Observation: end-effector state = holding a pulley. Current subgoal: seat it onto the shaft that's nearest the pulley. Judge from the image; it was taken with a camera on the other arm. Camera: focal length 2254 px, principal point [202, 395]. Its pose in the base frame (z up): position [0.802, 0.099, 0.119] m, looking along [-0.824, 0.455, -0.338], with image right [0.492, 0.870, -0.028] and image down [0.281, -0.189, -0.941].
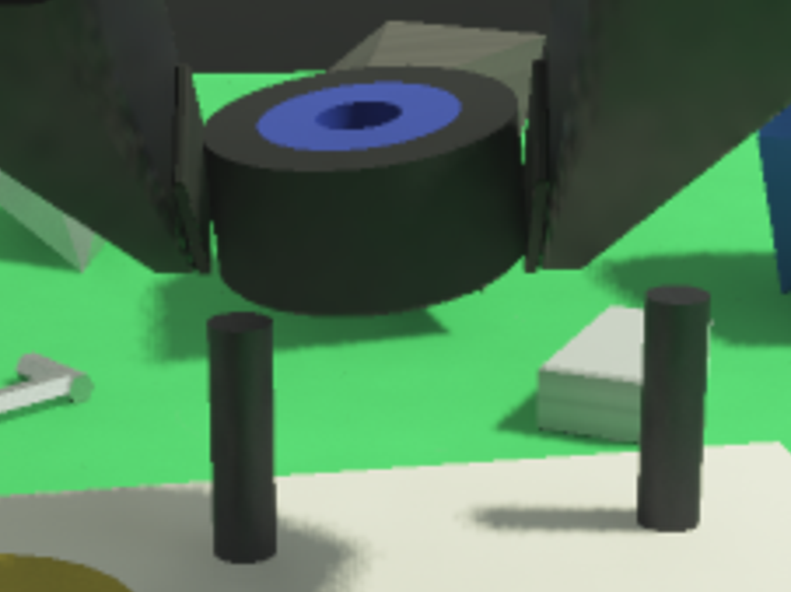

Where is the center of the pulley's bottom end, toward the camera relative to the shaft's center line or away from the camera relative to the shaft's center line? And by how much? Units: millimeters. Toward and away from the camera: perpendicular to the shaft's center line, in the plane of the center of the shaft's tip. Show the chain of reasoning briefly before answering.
Lower end at [372, 257], shaft at [239, 321]
Gap along the axis ≈ 7.2 mm
Pushed straight on, it lands at [372, 313]
Its miss has a component of 6.7 px away from the camera
Scale that way ≈ 2.48 px/mm
Offset = 6.7 / 2.48 = 2.7 mm
Final answer: Away, 2.7 mm

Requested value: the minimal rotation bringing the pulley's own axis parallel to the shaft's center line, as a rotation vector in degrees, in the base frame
[-7, -2, 0]

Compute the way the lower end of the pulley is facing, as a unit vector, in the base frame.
[-0.03, 0.13, -0.99]

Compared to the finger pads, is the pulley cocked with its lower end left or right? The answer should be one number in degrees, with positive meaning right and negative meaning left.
+4

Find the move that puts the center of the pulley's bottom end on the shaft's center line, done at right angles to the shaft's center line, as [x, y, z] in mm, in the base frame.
[-6.3, -15.4, 0.0]

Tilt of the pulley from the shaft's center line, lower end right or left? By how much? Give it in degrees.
Right, 5°

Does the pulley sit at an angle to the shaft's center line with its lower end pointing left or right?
Right

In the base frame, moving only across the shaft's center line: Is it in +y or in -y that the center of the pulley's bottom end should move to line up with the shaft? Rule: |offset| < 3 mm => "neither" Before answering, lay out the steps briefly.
Move right ≈ -16.4 mm, along [0.53, 0.85, 0.00]
Move away from the camera ≈ -2.7 mm, along [-0.85, 0.53, 0.00]
y: -16.4 × 0.85 + -2.7 × 0.53 = -15.4 mm
Final answer: -y

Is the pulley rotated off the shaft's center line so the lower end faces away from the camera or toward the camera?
Away

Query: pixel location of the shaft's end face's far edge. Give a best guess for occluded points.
[240, 311]

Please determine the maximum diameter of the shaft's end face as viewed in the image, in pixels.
66 px

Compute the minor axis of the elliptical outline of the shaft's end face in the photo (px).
20 px

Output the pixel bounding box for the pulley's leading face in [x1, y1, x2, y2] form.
[219, 201, 526, 320]

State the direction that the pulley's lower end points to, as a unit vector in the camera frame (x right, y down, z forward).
[0.12, 0.90, 0.42]

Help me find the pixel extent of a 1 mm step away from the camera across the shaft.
2.5

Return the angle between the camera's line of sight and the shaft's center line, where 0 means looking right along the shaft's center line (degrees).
72°
